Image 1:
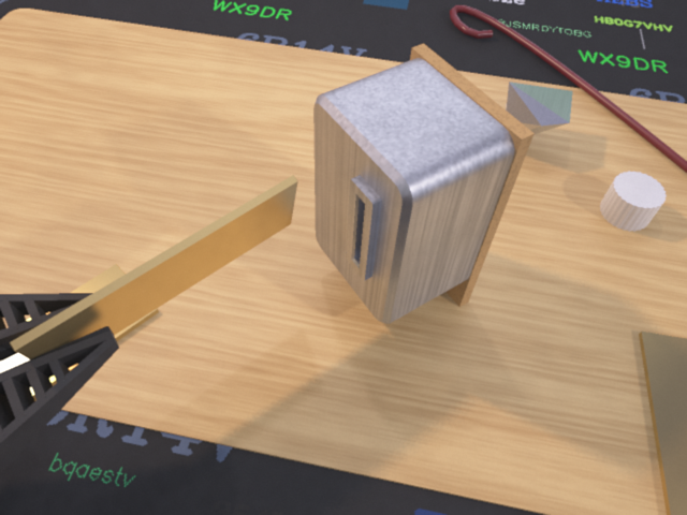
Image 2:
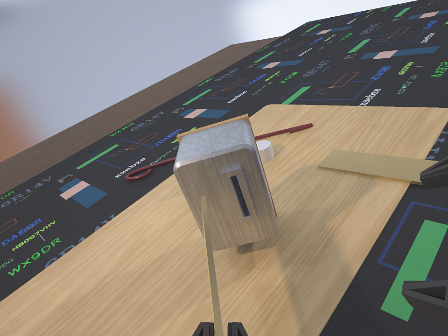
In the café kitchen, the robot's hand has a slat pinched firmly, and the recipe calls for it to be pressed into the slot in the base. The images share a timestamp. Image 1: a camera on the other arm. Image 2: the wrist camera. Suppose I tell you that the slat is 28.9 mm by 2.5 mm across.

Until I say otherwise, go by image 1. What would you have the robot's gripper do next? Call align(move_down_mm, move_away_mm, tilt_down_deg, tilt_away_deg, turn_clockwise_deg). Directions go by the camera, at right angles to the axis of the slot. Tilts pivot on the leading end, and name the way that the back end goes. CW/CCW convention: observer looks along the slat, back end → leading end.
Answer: align(17.5, -11.8, -7, 1, -16)
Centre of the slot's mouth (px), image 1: [357, 233]
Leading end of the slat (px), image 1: [292, 201]
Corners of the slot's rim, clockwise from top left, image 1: [357, 196], [363, 204], [358, 266], [352, 259]
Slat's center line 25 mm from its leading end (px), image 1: [224, 242]
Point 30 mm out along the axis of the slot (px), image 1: [270, 276]
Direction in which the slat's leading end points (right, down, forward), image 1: [0.78, -0.53, 0.35]
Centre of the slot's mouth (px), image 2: [240, 197]
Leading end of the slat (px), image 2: [204, 217]
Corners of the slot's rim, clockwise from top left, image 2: [230, 177], [236, 176], [250, 216], [244, 217]
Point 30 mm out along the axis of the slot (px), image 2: [244, 233]
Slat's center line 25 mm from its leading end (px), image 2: [208, 250]
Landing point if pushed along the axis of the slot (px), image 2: [205, 205]
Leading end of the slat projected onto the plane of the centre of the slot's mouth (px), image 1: [321, 188]
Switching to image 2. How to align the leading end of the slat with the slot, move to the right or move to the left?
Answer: Right
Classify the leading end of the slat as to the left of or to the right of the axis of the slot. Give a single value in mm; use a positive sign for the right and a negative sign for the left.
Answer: -20.4
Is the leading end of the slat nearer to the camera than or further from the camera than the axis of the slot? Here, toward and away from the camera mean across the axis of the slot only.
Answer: Further
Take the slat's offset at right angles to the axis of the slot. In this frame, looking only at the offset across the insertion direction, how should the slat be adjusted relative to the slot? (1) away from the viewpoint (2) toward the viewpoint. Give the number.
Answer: 2
